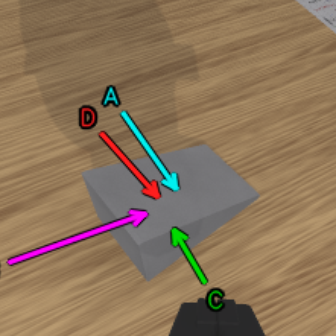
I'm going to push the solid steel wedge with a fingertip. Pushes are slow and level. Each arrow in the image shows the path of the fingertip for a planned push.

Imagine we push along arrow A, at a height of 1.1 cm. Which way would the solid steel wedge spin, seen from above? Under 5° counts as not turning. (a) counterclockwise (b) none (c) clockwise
c

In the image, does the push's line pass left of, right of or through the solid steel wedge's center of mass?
Right of it

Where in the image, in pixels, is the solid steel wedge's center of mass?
(162, 204)

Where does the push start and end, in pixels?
From (123, 113) to (175, 188)
